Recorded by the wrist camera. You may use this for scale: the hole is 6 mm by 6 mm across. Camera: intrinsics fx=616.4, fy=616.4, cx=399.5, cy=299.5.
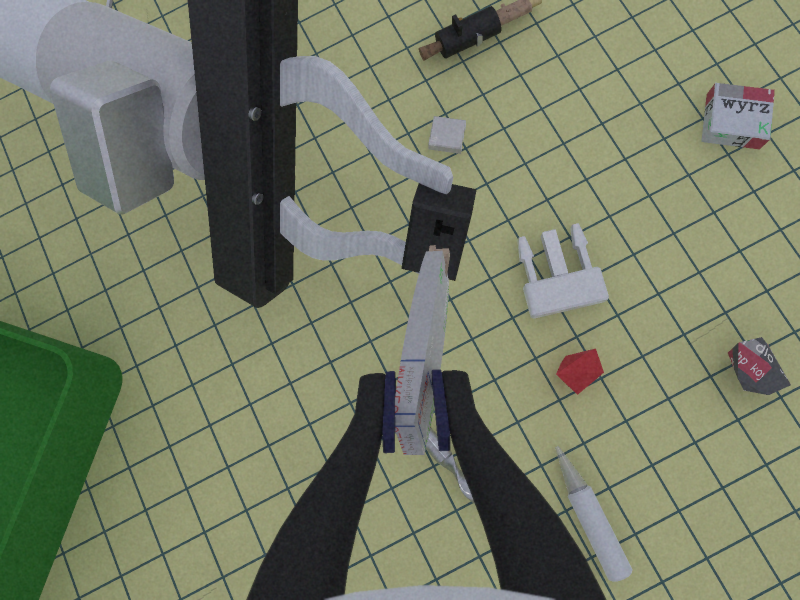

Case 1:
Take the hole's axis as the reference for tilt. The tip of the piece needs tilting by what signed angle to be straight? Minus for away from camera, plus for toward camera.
-3°
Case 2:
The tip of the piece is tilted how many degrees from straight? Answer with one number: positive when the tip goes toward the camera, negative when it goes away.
+3°
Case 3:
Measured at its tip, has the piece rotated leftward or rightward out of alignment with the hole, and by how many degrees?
Leftward, 3°
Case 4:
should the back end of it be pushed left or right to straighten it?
left
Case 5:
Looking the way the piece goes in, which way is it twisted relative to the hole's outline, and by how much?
Counterclockwise, 19°
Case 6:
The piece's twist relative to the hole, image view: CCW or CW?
CCW
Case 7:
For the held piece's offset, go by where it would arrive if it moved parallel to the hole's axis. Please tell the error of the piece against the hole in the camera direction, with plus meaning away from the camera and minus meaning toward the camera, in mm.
+1.2 mm
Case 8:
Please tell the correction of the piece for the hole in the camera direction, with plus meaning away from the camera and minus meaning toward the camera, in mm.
-1.2 mm
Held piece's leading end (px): (440, 251)
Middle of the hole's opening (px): (444, 229)
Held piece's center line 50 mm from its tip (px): (418, 382)
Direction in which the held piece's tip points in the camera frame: [0.15, -0.69, 0.71]
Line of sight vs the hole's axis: 35 deg
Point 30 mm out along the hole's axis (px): (429, 290)
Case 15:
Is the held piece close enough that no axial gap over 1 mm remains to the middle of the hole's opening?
No
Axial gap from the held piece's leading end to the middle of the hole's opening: 10.1 mm
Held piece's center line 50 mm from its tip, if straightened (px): (410, 374)
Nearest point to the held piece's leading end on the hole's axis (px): (439, 248)
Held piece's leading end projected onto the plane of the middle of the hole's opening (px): (445, 232)
